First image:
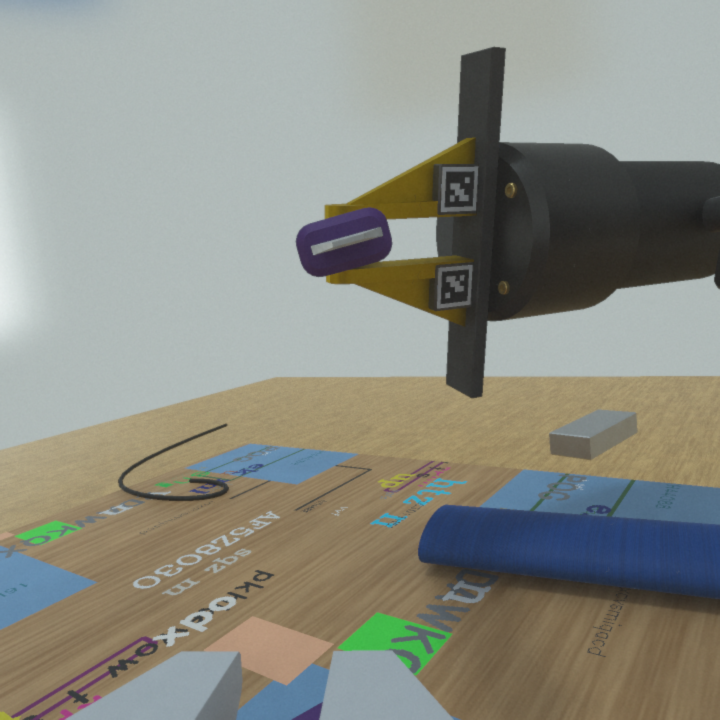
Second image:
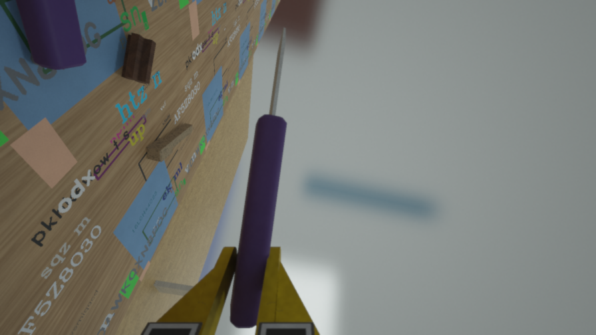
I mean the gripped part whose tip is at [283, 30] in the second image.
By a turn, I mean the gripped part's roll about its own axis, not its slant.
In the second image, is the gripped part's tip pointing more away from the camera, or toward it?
away
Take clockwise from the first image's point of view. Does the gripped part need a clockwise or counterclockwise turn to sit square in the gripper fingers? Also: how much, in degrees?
14.8° clockwise
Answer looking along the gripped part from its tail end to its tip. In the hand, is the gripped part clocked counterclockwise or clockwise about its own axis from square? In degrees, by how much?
14.8° clockwise
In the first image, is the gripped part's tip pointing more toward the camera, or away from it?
toward
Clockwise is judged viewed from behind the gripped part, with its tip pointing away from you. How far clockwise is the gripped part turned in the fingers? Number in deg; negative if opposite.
14.8
